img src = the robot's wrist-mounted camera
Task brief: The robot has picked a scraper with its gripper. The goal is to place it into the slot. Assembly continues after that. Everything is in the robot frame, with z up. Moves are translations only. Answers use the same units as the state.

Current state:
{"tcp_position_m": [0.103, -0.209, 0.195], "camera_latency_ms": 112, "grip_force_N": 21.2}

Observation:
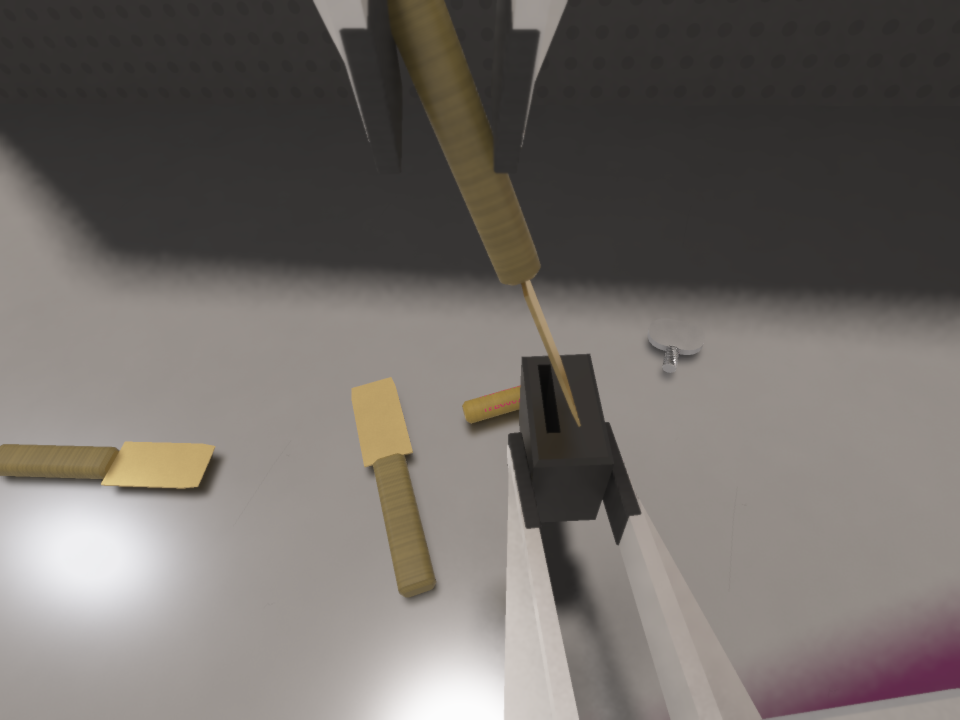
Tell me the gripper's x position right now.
0.103 m
